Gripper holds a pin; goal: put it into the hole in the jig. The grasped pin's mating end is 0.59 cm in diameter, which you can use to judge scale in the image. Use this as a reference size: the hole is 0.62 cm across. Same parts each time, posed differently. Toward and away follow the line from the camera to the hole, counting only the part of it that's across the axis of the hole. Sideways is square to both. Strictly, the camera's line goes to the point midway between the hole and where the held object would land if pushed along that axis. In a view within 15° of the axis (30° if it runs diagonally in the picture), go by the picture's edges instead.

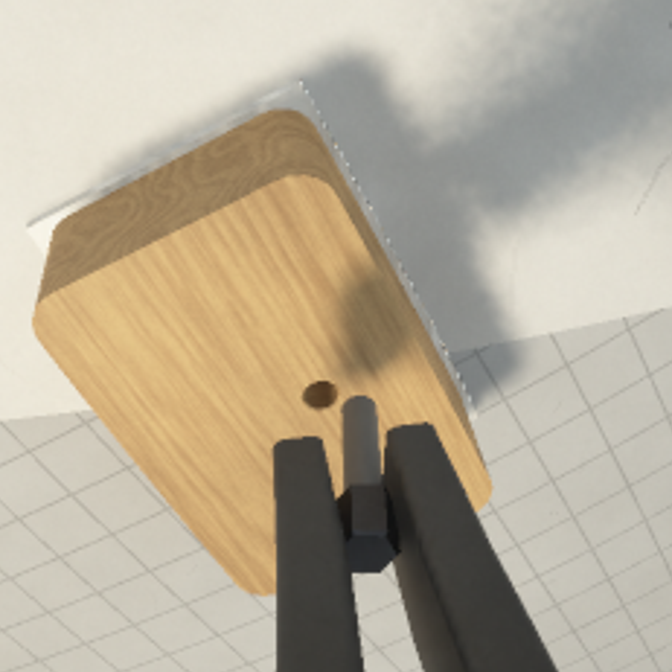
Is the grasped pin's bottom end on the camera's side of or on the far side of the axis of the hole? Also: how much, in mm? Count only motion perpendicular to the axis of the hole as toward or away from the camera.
camera's side, 3 mm
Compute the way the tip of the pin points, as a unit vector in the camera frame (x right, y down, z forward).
[0.14, -0.37, 0.92]

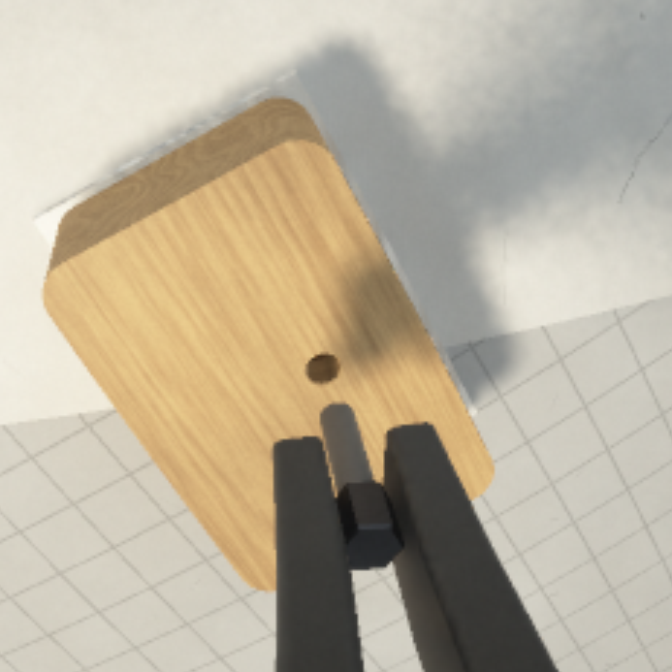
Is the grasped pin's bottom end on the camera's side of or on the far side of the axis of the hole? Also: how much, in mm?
0 mm
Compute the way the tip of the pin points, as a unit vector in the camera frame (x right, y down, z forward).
[0.02, -0.31, 0.95]

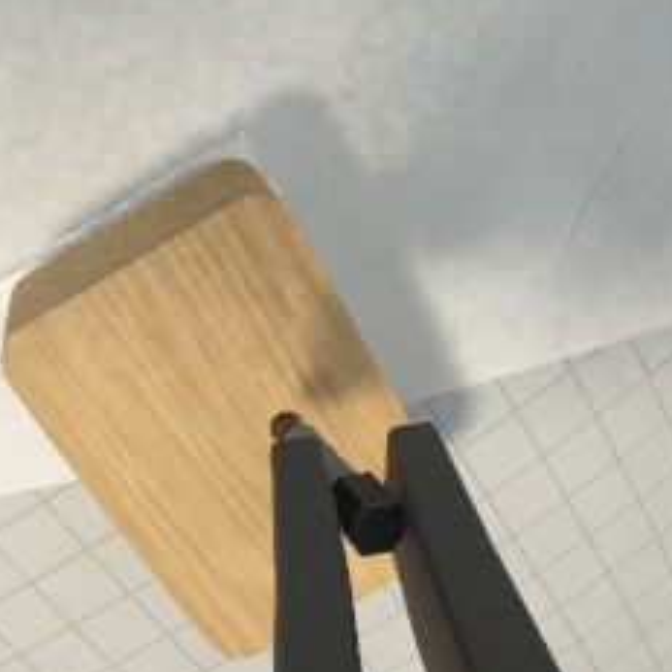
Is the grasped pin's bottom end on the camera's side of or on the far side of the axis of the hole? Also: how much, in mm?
camera's side, 3 mm
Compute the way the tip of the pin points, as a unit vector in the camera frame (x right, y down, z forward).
[-0.18, -0.10, 0.98]

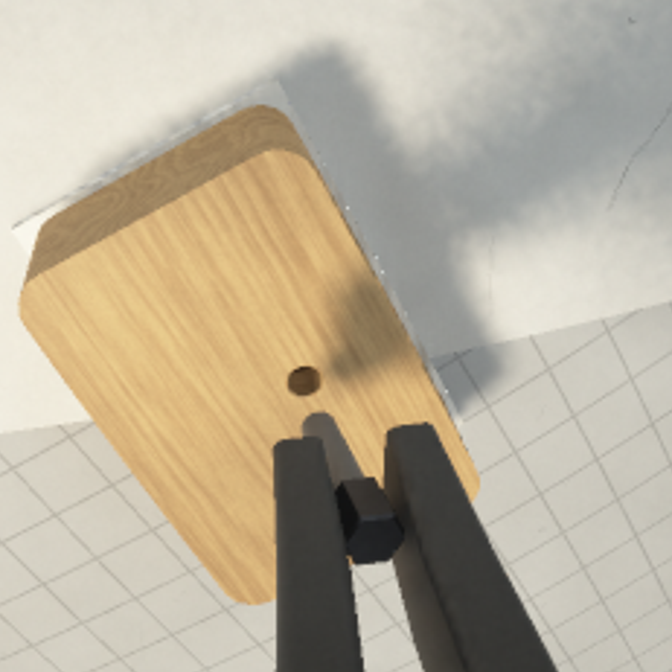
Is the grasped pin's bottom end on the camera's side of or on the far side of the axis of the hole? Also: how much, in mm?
far side, 1 mm
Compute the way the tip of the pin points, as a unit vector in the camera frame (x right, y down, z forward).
[-0.08, -0.22, 0.97]

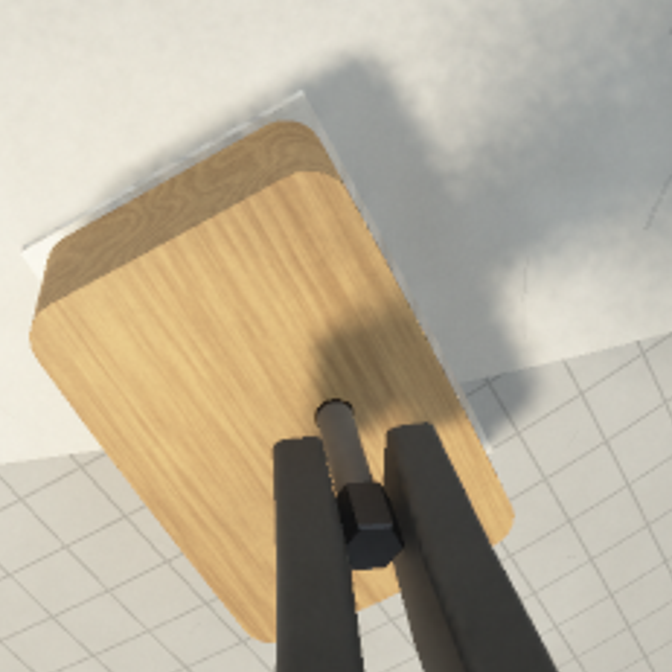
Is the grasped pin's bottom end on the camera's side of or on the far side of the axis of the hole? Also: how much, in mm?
0 mm
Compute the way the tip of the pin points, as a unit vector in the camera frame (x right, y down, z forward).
[0.00, -0.31, 0.95]

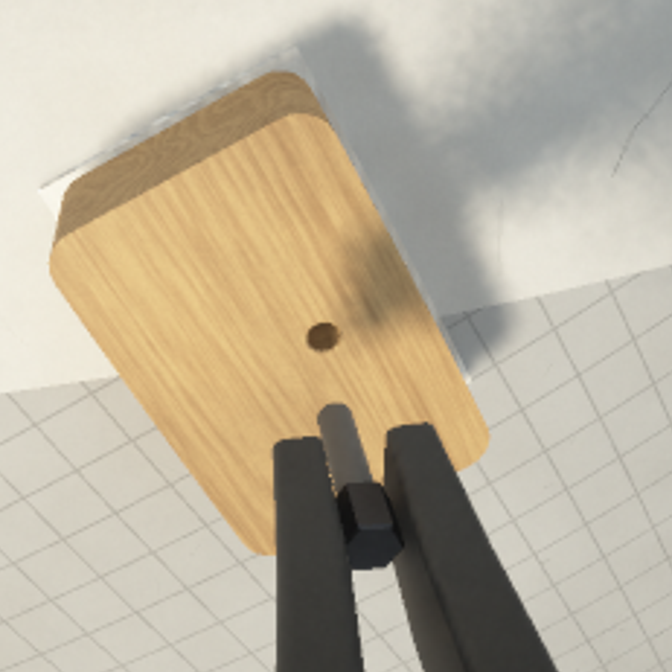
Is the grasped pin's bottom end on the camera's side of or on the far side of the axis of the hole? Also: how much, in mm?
far side, 2 mm
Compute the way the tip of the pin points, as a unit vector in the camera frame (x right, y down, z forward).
[0.00, -0.31, 0.95]

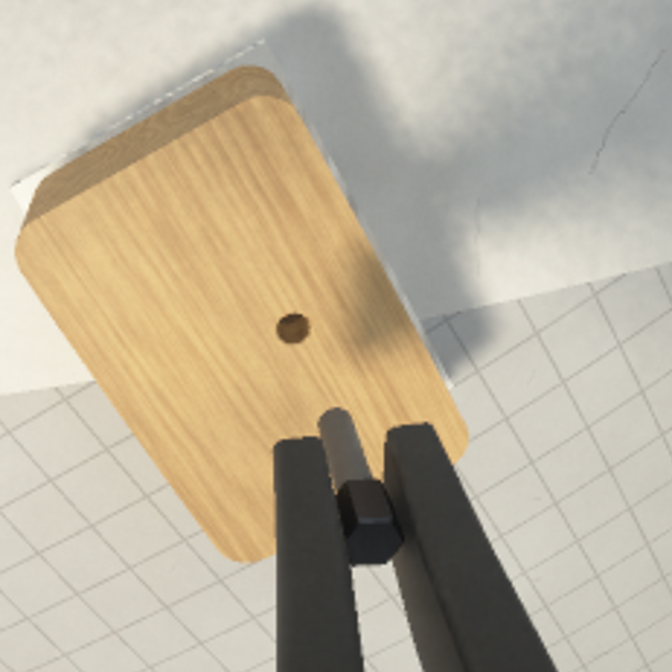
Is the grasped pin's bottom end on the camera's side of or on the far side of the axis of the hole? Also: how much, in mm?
far side, 9 mm
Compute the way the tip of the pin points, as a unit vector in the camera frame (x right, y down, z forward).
[0.01, -0.25, 0.97]

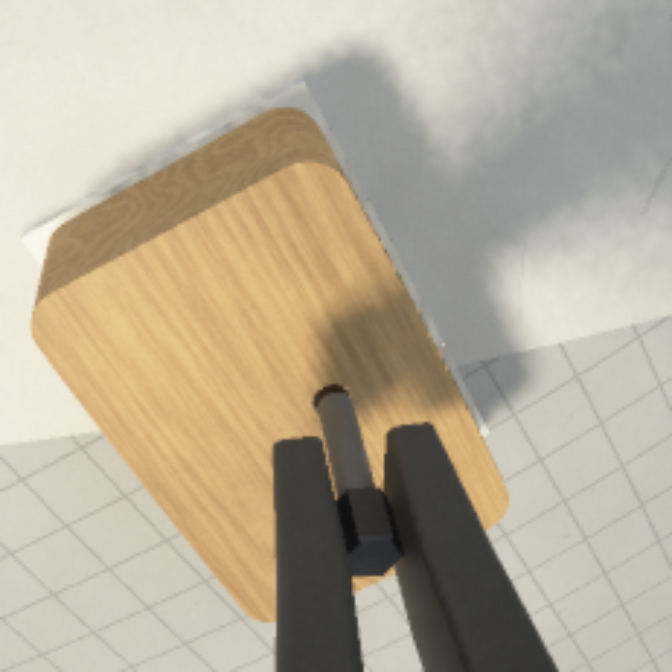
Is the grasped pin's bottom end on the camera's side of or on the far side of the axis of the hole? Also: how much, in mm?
camera's side, 1 mm
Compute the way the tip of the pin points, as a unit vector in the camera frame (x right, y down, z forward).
[-0.01, -0.42, 0.91]
